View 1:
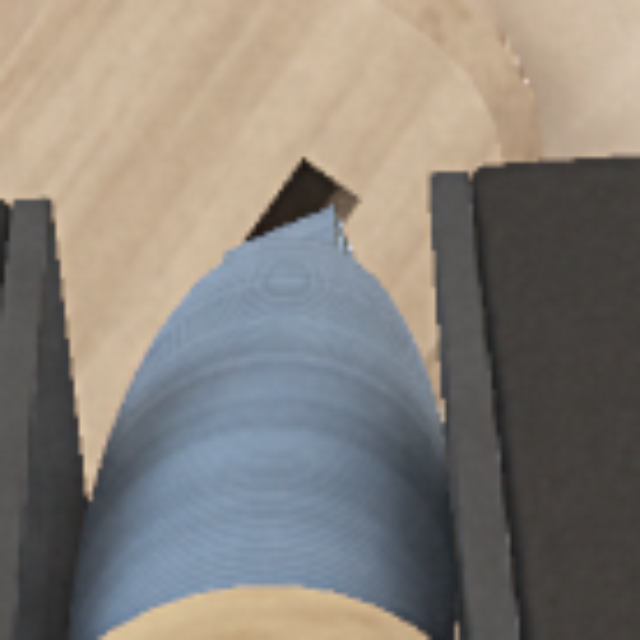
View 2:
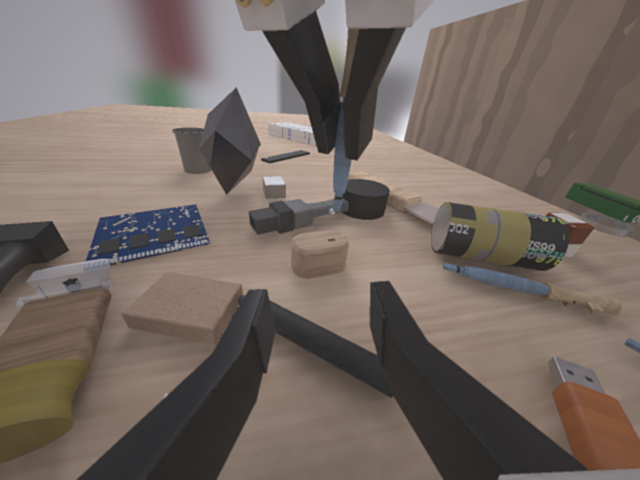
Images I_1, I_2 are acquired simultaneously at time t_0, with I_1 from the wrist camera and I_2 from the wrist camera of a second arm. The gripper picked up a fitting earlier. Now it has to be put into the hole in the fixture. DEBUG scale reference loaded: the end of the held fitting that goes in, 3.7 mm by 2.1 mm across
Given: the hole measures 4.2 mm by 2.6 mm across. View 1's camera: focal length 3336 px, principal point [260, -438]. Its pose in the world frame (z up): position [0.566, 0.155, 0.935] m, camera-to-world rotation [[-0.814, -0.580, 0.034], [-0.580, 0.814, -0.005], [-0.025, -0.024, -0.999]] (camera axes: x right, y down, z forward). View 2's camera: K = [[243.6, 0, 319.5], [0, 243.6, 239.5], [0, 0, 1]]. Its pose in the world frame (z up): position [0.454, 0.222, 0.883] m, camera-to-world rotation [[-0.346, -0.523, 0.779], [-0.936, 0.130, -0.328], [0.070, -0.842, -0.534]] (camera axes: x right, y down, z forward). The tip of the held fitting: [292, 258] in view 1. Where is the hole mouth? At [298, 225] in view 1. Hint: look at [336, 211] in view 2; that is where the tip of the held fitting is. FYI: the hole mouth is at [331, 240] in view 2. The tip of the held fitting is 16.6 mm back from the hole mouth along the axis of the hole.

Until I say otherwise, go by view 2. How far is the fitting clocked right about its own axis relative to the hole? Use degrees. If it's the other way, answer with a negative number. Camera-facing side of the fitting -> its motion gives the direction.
-32
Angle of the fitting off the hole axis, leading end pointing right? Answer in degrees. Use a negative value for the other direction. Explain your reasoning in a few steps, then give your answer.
Leading end at [336, 211]
20 mm back along its center line: [341, 172]
If it were straight, that would be at [341, 172]
The difference has a component of 0.0 px left
At about 2.15 px/mm, that's 0.0 / 2.15 = 0.0 mm
Its rear end leans asin(0.0 / 20) = 0° that way
So: 0
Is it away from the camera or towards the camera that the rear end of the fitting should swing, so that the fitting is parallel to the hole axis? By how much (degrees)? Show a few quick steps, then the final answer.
If it were straight, the fitting would be seen about 65° from end-on
It's seen about 65° from end-on
Its rear end leans 65 - 65 = 0°
So: 0 degrees
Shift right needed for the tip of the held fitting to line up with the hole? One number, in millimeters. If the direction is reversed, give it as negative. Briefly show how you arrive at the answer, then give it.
Leading end at [336, 211], hole at [331, 240]
Gap along the axis ≈ 16.6 mm
Pushed straight in, it lands at [333, 238]
Its miss has a component of 1.7 px right
Scale that way ≈ 1.84 px/mm
Offset = 1.7 / 1.84 = 0.9 mm
So: -0.9
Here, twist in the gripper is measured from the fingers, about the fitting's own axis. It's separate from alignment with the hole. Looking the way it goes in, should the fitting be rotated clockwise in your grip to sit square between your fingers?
Yes
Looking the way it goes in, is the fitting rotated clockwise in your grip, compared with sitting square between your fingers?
No
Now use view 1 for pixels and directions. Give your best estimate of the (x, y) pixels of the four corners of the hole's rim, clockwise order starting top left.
[303, 157], [361, 199], [294, 294], [235, 251]
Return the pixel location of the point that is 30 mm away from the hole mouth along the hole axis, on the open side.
[284, 418]
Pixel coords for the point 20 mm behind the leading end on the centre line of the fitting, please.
[280, 404]
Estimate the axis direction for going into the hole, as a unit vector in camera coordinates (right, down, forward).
[0.02, 0.02, 1.00]
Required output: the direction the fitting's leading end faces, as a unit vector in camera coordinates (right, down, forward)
[0.02, 0.02, 1.00]
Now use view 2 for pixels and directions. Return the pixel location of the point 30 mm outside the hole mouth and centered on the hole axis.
[337, 186]
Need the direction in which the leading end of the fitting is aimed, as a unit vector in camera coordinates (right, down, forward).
[-0.07, 0.84, 0.53]
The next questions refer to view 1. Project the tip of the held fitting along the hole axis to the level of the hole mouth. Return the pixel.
[299, 174]
